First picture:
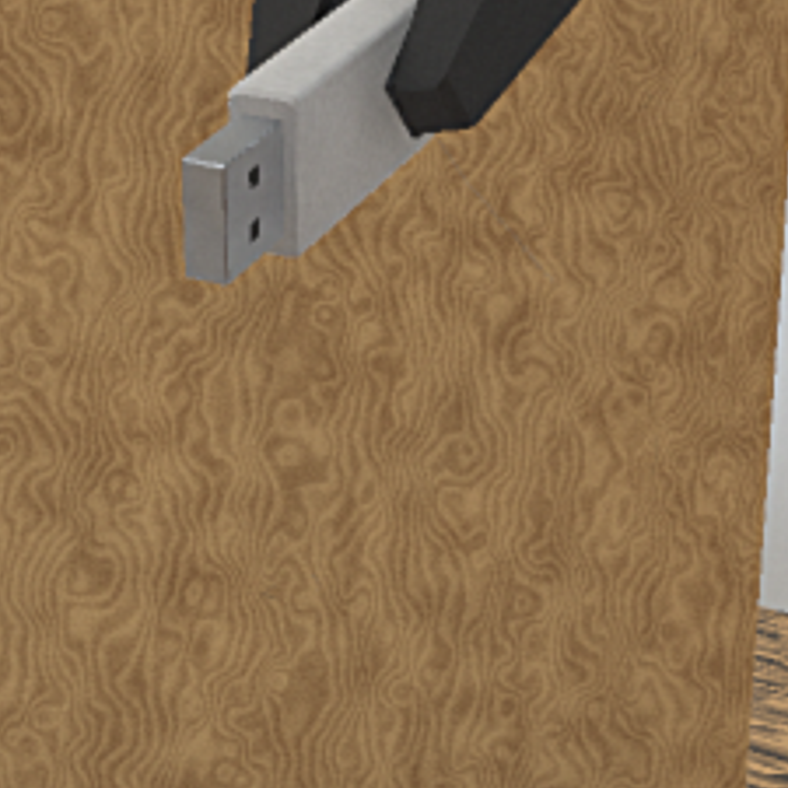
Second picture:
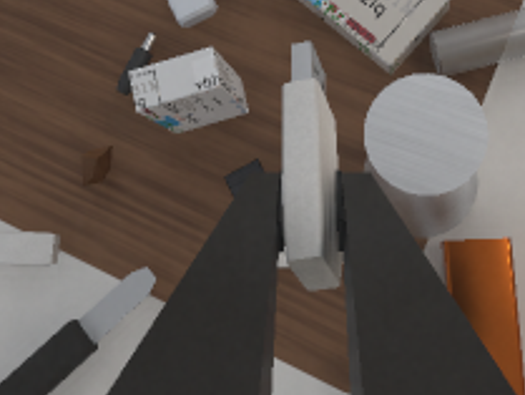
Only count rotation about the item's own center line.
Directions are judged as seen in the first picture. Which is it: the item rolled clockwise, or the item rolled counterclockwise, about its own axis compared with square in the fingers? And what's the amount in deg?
15° clockwise
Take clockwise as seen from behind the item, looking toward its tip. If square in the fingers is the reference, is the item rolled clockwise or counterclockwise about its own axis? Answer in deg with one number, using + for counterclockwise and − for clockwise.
15
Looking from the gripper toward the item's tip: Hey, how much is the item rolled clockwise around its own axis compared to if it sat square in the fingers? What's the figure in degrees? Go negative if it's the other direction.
-15
